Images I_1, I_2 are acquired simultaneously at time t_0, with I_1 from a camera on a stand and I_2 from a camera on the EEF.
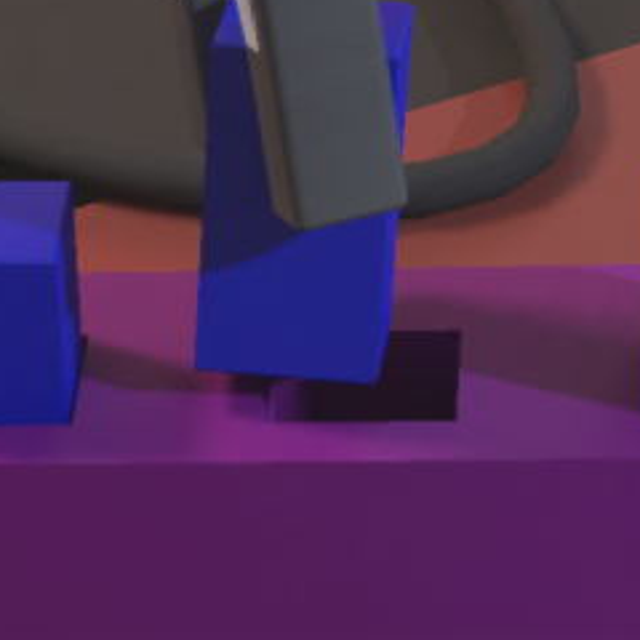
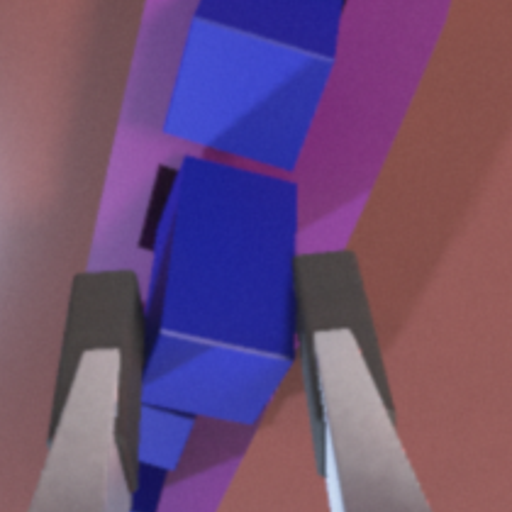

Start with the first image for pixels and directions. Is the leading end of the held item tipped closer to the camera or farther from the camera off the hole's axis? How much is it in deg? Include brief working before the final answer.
If it were straight, the held item would be seen about 62° from end-on
It's seen about 70° from end-on
Its back end leans 70 - 62 = 8° farther from the camera, so its leading end points closer to the camera
So: closer, 8°

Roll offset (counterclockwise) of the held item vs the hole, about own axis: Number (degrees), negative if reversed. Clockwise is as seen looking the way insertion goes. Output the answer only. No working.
-3

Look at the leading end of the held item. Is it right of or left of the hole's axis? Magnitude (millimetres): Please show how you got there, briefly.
Leading end at (293, 347), hole at (361, 375)
Gap along the axis ≈ 1.7 mm
Pushed straight in, it lands at (293, 364)
Its miss has a component of 67.5 px left
Scale that way ≈ 11.54 px/mm
Offset = 67.5 / 11.54 = 5.8 mm
So: left, 5.8 mm

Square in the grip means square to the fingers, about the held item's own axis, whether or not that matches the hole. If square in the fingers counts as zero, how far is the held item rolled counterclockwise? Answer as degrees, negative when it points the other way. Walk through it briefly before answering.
Across its leading end, its midline runs from (203, 340) to (383, 354)
Square in the fingers, that would run from (206, 351) to (379, 343)
So it's rolled about 21° clockwise
So: -21

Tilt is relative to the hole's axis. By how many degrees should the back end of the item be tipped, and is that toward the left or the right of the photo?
5°, toward the left.

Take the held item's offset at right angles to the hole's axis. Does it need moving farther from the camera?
No.

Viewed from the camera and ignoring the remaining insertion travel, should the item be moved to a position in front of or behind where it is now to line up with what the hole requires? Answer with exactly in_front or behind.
in_front

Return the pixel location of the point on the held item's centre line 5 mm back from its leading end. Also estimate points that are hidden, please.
(296, 293)

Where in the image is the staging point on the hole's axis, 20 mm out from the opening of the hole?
(355, 167)

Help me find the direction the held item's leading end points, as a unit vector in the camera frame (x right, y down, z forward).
[-0.02, 0.90, 0.43]

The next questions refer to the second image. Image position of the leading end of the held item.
(225, 206)

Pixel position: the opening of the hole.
(202, 224)

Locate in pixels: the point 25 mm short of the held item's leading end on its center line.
(212, 352)

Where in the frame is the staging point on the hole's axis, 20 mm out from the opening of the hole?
(173, 322)

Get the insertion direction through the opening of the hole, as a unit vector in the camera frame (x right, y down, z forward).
[0.16, -0.52, 0.84]

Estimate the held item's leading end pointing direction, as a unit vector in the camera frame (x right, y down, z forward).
[0.05, -0.62, 0.78]

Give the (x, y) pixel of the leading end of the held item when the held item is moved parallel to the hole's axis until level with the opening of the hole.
(227, 198)
